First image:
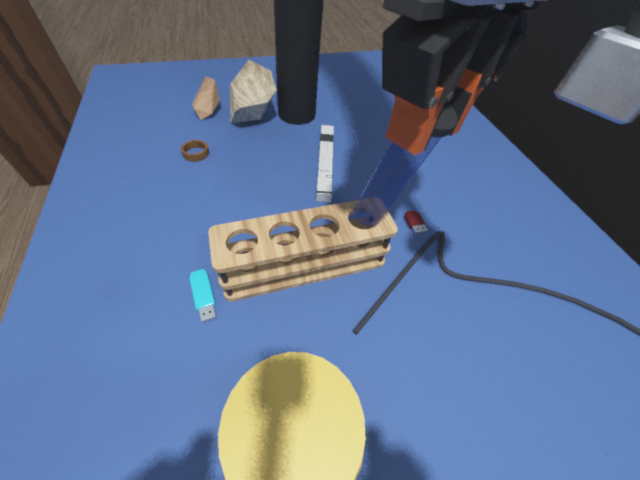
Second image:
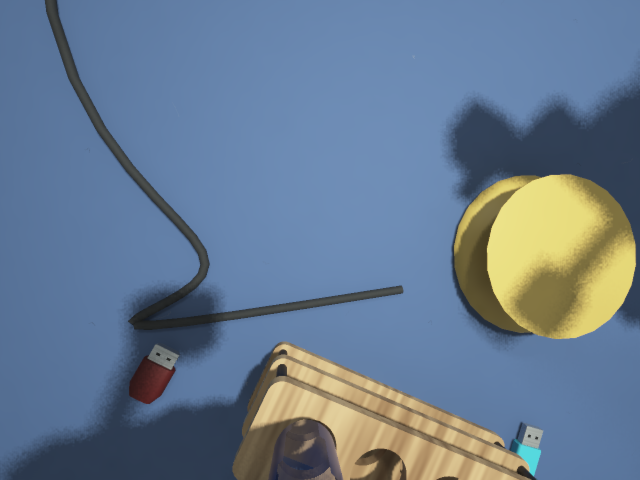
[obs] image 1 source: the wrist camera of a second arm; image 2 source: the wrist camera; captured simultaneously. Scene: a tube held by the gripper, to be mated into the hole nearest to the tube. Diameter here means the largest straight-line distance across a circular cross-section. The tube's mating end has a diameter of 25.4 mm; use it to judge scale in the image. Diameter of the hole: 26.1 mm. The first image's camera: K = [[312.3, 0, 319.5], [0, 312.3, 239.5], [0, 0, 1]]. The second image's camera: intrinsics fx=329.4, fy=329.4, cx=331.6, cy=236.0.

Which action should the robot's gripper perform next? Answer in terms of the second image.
Swing the tube's rear end 13 deg away from the camera, pivoting on its leading end. Shift the tube 1 mm right and 3 mm away from the camera. Then guide it straight in.
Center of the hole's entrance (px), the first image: [362, 218]
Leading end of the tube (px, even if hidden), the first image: [366, 214]
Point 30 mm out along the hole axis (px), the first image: [368, 193]
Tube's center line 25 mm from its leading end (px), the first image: [377, 197]
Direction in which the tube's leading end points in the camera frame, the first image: [-0.22, 0.48, 0.85]
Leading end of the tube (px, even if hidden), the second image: [304, 452]
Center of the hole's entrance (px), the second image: [306, 449]
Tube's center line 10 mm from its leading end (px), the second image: [304, 463]
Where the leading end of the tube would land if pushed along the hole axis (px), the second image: [303, 442]
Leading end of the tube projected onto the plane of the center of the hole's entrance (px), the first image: [365, 219]
